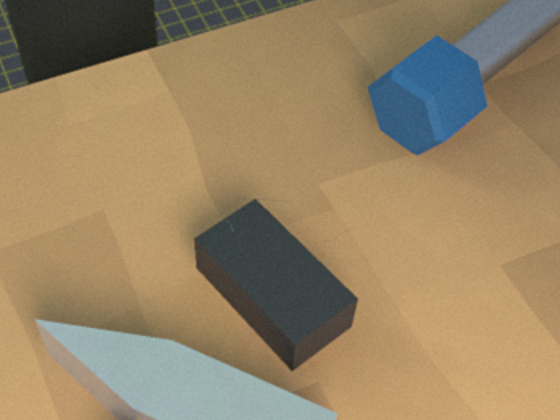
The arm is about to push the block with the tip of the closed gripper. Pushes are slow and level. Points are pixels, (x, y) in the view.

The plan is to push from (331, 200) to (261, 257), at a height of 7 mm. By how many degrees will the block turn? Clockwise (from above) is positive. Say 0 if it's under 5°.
-19
